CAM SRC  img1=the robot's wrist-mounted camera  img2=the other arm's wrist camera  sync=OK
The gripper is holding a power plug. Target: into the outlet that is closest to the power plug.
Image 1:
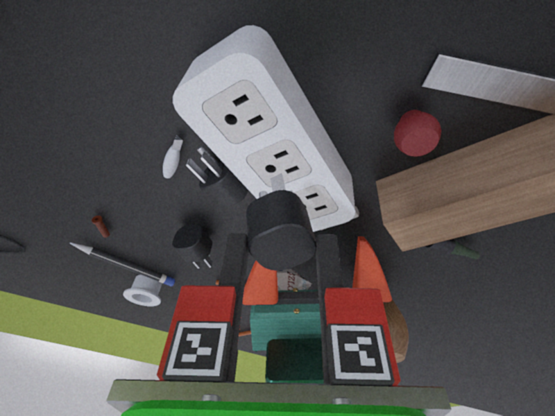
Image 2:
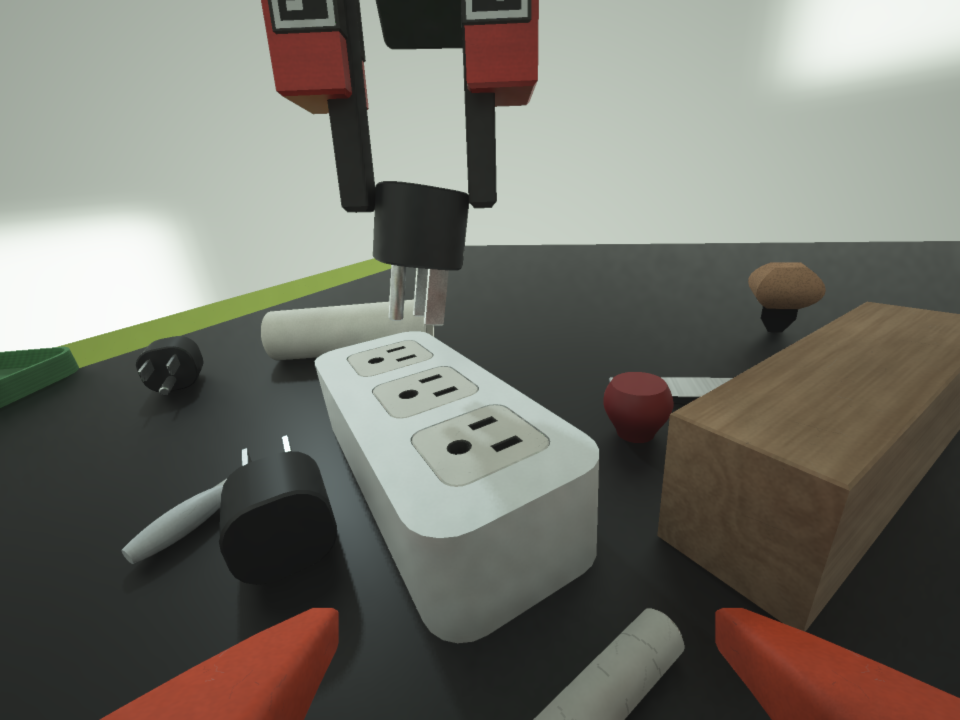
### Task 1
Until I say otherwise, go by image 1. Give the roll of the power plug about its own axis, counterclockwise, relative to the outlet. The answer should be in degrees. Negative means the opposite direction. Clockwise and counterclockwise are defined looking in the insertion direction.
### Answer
-5
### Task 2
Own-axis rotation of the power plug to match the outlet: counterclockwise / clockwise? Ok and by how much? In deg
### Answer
Counterclockwise, 5 degrees
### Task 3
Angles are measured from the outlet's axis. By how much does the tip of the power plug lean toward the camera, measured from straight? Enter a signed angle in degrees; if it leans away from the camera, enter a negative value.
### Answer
-8°
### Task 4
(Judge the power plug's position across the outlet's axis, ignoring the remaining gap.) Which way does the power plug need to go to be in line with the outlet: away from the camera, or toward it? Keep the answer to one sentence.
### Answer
It needs to go away from the camera.
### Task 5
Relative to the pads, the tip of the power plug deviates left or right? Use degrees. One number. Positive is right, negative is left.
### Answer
-9
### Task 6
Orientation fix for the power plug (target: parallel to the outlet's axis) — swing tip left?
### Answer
No
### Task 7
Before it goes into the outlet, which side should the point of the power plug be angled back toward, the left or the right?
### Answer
It should be angled back toward the right.
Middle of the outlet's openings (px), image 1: (279, 165)
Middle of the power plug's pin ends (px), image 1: (273, 188)
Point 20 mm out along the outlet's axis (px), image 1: (275, 190)
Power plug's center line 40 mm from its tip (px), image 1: (283, 247)
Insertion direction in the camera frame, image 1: [0.08, -0.74, 0.66]
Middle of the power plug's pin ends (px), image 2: (413, 320)
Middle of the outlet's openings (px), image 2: (424, 389)
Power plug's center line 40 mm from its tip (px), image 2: (422, 193)
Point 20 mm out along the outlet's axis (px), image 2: (415, 335)
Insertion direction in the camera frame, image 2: [0.09, 0.91, 0.39]
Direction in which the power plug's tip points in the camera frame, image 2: [-0.12, 0.95, 0.29]
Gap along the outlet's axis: 23.8 mm
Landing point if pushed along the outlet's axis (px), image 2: (423, 383)
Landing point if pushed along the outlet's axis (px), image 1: (277, 159)
